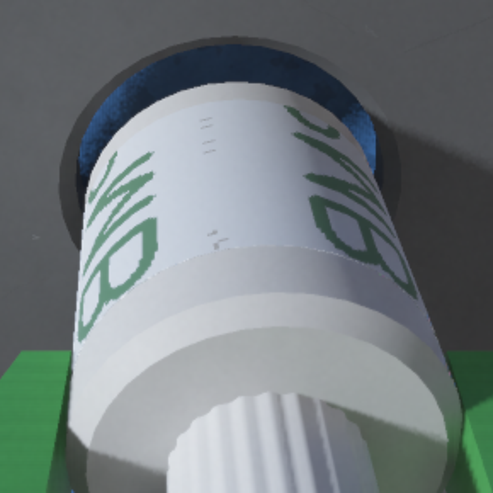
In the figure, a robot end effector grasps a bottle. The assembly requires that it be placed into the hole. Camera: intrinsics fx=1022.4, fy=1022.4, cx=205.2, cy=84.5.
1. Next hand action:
Swing the bottle's back end 2.1 degrees left, pivoting on its leading end. Move the bottle 1.2 mm towards the camera. Then push it straight in.

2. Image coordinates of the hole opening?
(230, 191)

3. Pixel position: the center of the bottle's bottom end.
(229, 203)

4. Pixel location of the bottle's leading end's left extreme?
(102, 215)

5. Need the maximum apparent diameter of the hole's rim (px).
311

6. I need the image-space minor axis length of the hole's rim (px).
261

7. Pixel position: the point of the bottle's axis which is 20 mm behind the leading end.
(243, 301)

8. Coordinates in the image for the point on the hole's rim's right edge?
(386, 179)

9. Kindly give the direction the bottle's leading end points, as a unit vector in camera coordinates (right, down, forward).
[-0.06, -0.45, 0.89]

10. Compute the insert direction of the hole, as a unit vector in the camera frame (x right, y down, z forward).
[-0.02, -0.46, 0.89]

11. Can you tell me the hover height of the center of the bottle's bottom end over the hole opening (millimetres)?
0.8

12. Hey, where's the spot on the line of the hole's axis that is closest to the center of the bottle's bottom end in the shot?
(230, 195)

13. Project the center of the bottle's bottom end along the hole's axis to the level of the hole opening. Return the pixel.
(229, 199)

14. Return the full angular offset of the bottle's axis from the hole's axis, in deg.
2.2
